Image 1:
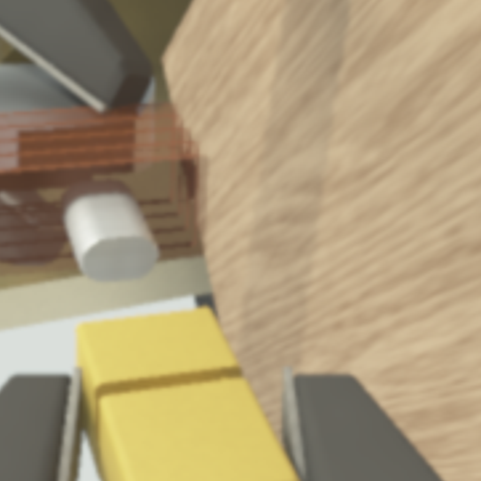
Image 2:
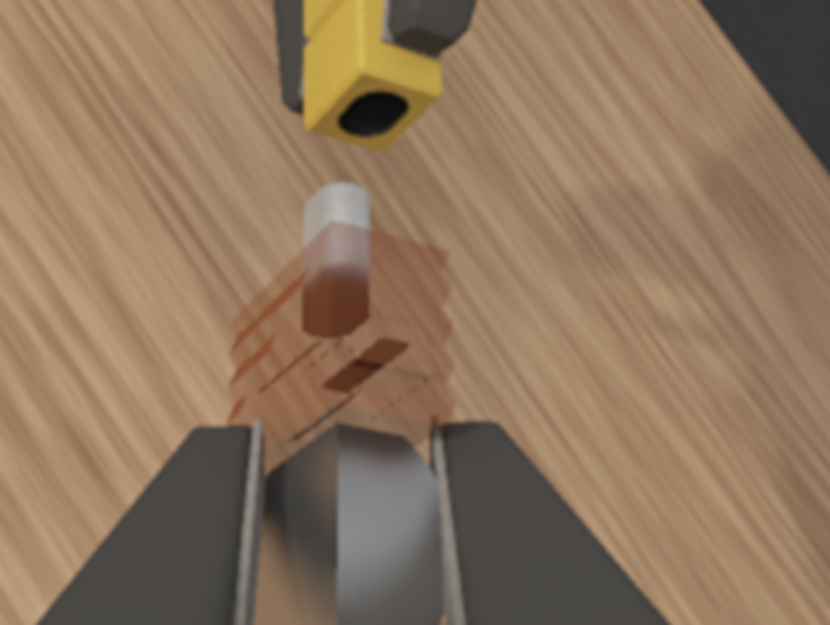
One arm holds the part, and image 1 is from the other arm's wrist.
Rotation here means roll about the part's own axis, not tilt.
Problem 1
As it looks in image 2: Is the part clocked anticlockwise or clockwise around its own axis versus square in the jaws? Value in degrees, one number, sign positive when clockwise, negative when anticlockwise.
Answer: 28

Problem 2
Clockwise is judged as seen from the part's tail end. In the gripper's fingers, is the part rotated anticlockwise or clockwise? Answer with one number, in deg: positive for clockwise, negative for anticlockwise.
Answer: 28

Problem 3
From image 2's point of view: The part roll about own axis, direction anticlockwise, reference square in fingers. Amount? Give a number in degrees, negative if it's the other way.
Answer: -28
